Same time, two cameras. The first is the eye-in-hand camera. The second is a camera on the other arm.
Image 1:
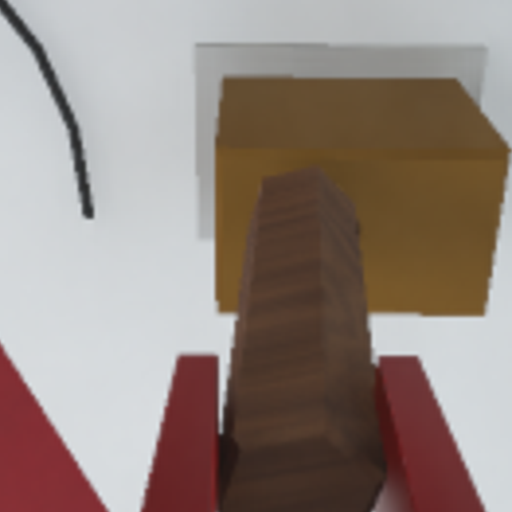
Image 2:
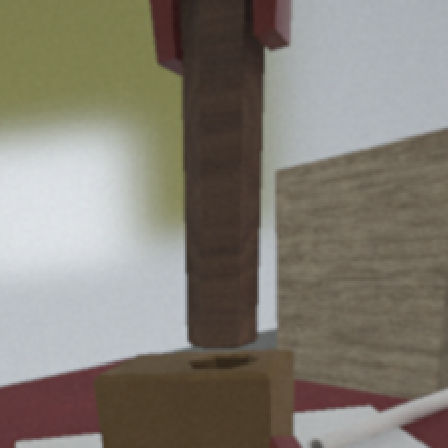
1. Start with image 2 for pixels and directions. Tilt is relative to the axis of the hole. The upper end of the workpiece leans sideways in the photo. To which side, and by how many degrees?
Right, 3°

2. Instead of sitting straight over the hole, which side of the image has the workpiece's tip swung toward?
Left

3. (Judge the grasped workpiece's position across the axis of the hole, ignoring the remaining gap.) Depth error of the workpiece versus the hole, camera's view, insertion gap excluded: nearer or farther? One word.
nearer

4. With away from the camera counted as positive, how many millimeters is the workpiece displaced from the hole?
-7.1 mm
